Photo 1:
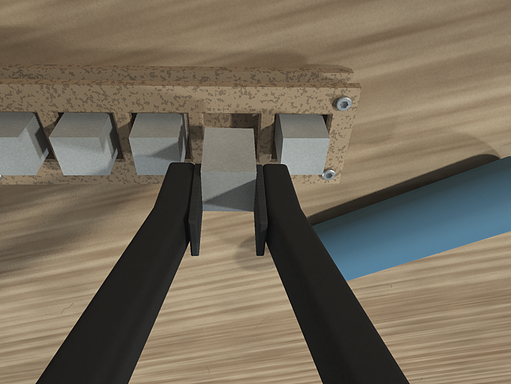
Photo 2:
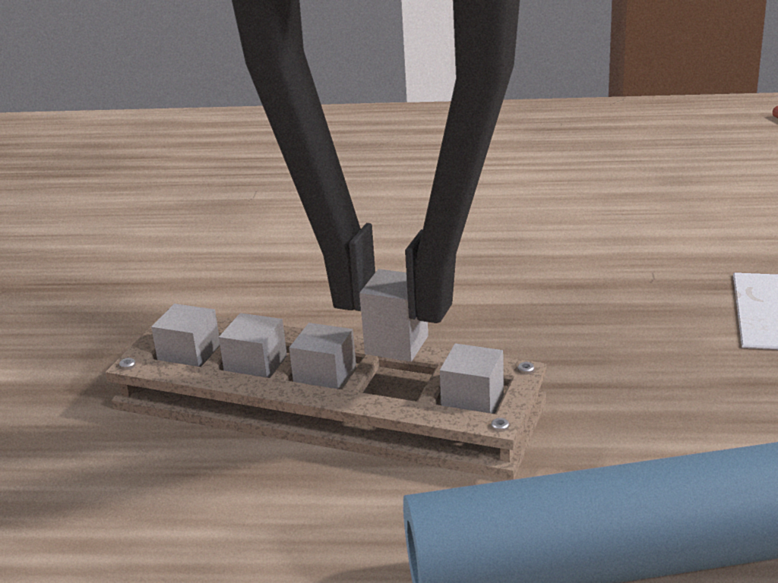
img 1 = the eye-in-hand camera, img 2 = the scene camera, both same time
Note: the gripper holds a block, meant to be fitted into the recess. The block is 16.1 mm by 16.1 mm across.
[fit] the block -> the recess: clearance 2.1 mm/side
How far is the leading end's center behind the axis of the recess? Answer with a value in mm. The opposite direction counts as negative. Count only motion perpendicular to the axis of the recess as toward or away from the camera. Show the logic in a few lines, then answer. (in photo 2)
Photo 2: leading end at (396, 344), recess at (396, 378)
Photo 1: leading end at (229, 147), recess at (231, 138)
Let g be the gap along the axis, d the offset away from photo 2's camera, and s the offset to the right in photo 2
s ≈ 0.7 mm
In photo 2 it looks 10.8 mm out along the axis: 0.83 g + 0.56 d = 10.8
In photo 1 it looks 3.1 mm out along the axis: 0.56 g - 0.76 d - 0.31 s = 3.1
Solving: g = 10.7 mm, d = 3.5 mm
So: +3.5
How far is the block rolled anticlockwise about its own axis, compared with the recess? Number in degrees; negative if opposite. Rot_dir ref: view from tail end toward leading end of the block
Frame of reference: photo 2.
-1
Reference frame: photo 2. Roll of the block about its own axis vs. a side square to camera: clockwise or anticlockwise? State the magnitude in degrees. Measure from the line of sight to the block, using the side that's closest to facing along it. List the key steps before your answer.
Across its leading end, its midline runs from (373, 341) to (420, 348)
Square to the camera, that would run from (372, 346) to (421, 343)
So it's rolled about 23° clockwise
So: clockwise, 23 deg
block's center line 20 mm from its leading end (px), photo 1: (228, 186)
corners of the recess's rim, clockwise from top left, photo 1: (202, 114), (259, 115), (257, 160), (205, 160)
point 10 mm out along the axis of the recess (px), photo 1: (231, 154)
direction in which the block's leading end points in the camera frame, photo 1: [-0.04, -0.68, 0.74]
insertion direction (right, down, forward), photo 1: [-0.04, -0.67, 0.74]
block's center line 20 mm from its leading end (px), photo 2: (393, 291)
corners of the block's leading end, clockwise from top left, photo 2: (382, 328), (428, 335), (411, 361), (364, 354)
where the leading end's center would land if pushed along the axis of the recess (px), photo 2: (398, 372)
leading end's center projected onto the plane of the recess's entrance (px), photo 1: (229, 130)
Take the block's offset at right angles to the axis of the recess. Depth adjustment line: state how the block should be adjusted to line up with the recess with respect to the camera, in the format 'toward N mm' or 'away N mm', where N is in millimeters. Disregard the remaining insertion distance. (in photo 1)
away 3.5 mm
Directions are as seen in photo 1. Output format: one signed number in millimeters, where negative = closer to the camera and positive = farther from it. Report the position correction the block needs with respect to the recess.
3.5
